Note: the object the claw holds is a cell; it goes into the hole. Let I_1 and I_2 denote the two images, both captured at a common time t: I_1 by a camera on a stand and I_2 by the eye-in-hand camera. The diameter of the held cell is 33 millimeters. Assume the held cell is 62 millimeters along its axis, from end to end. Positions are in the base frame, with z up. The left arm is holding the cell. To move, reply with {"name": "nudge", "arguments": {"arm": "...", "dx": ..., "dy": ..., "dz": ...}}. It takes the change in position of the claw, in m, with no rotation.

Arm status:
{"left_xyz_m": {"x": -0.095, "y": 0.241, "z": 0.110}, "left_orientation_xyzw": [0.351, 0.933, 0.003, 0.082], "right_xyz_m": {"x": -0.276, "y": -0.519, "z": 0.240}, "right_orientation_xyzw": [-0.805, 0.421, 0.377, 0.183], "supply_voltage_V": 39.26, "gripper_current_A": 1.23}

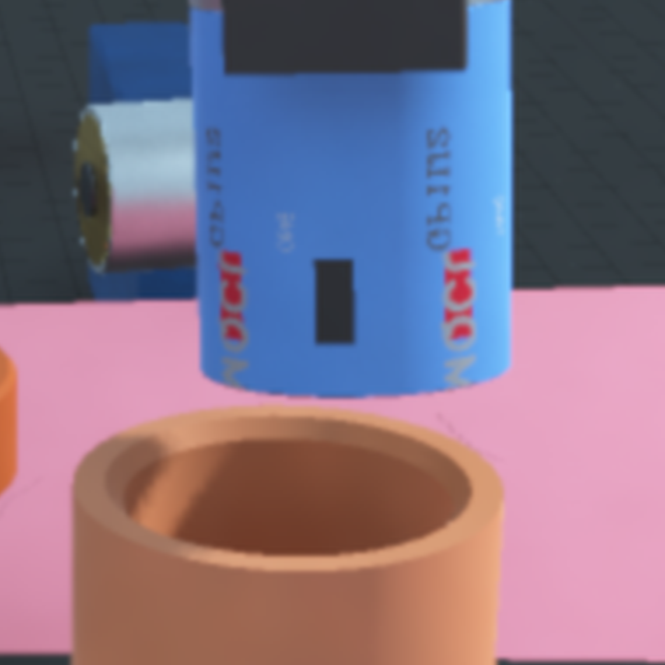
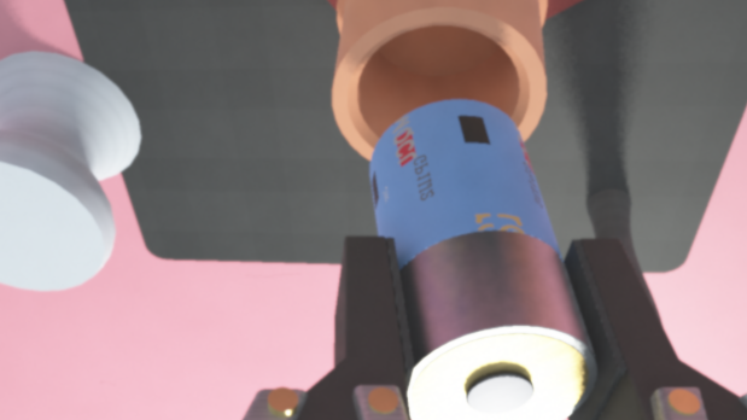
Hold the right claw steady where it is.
{"name": "nudge", "arguments": {"arm": "right", "dx": 0.000, "dy": 0.000, "dz": 0.000}}
